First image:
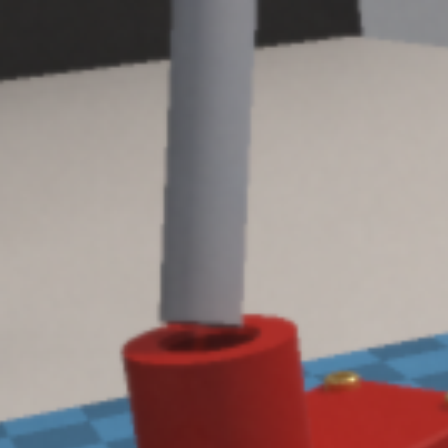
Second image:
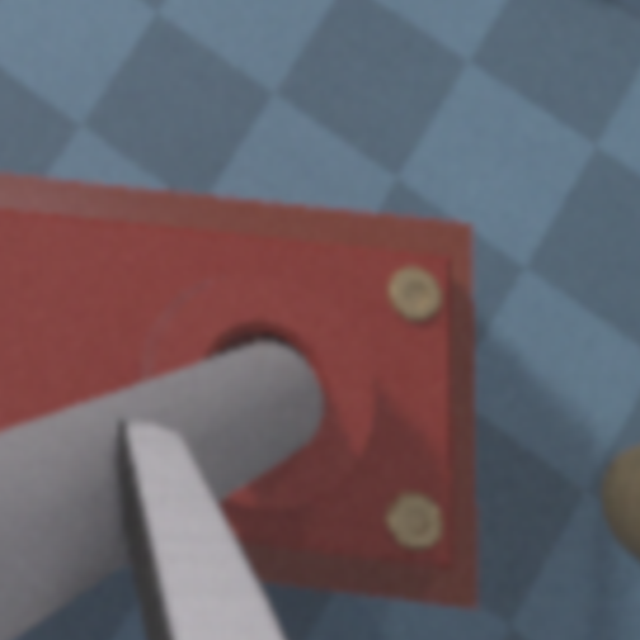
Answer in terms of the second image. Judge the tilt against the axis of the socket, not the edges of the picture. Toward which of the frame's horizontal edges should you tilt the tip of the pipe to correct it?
Toward the bottom edge

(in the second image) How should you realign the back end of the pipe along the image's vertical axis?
Tilt it up

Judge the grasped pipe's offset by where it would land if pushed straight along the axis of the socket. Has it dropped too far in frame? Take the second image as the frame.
Yes

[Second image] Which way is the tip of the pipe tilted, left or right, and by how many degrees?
Right, 20 degrees
